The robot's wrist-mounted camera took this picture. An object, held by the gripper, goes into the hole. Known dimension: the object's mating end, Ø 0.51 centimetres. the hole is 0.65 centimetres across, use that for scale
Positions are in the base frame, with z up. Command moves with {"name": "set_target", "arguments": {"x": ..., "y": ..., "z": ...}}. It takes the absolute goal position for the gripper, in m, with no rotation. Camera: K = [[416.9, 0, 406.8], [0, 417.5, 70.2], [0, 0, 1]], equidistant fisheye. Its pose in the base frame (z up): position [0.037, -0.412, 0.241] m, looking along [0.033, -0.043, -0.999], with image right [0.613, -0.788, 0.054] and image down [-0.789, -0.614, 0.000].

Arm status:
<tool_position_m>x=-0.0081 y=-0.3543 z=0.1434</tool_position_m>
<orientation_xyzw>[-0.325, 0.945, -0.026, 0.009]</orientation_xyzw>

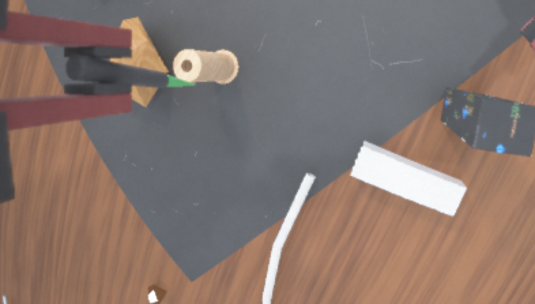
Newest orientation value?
[-0.325, 0.945, -0.026, 0.009]
